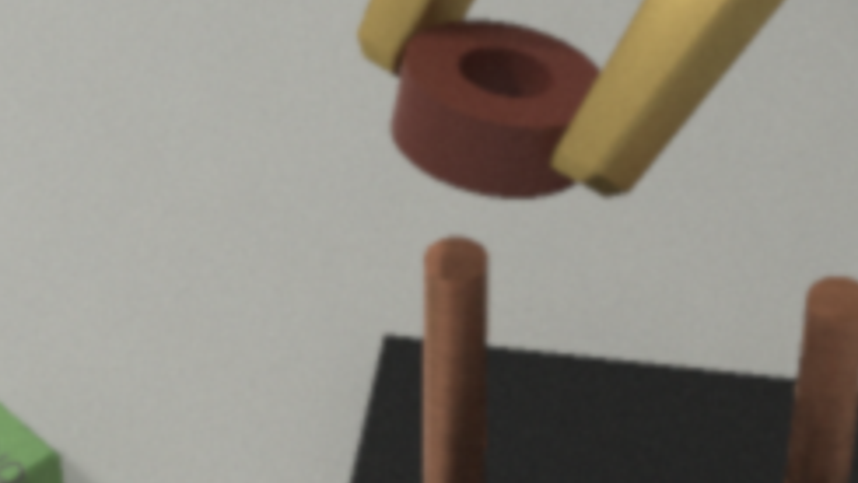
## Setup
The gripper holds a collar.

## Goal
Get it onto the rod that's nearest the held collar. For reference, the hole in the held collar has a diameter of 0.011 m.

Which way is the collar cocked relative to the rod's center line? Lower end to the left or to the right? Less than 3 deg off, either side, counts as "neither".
left
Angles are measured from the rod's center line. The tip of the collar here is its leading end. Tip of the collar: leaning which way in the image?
Left
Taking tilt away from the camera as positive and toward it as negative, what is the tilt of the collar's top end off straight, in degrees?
+12°
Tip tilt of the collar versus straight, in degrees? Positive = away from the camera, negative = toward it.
-12°
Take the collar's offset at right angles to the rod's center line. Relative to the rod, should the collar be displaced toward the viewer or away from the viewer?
Toward the viewer
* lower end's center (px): (490, 145)
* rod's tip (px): (456, 258)
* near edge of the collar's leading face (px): (493, 199)
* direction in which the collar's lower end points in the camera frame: [-0.16, 0.77, 0.62]
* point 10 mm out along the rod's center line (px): (456, 195)
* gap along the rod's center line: 16 mm
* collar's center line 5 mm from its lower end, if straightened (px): (490, 111)
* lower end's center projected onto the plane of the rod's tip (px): (488, 246)
